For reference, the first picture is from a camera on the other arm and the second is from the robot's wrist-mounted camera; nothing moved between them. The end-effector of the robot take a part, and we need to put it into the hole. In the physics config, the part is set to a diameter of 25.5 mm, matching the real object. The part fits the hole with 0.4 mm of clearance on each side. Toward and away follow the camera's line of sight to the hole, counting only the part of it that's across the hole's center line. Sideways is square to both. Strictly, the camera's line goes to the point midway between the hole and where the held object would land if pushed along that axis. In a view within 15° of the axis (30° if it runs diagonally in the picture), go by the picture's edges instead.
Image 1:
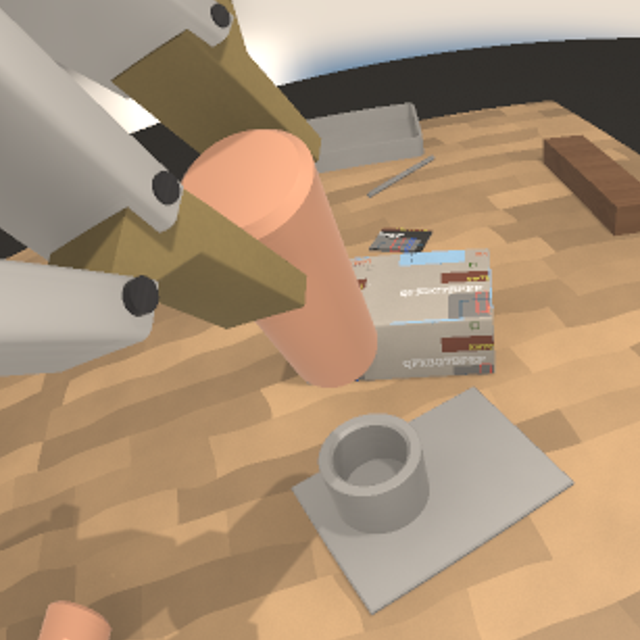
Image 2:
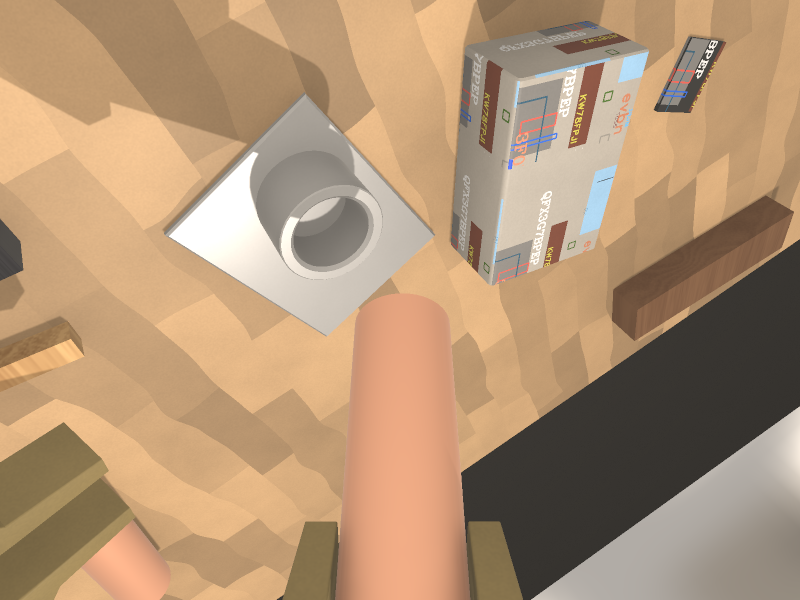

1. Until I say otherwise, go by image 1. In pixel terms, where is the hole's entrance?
[369, 451]

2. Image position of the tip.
[334, 347]

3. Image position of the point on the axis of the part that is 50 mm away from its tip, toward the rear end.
[284, 260]

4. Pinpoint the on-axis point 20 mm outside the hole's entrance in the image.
[357, 411]

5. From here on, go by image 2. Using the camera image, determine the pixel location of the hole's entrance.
[333, 235]

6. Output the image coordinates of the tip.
[402, 321]

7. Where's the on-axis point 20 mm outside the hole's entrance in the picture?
[359, 271]

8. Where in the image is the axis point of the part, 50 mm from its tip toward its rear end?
[402, 494]

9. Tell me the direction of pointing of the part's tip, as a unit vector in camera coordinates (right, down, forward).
[0.00, -0.72, 0.70]

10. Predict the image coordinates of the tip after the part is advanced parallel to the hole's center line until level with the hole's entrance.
[335, 231]

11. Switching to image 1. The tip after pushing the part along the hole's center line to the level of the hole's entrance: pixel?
[365, 450]

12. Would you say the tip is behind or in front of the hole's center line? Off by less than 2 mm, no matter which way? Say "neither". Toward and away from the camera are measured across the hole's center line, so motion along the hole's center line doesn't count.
neither

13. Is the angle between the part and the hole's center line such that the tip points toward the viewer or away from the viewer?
Away

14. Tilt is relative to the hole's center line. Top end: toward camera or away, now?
toward

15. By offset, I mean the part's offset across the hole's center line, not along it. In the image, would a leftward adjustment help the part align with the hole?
No
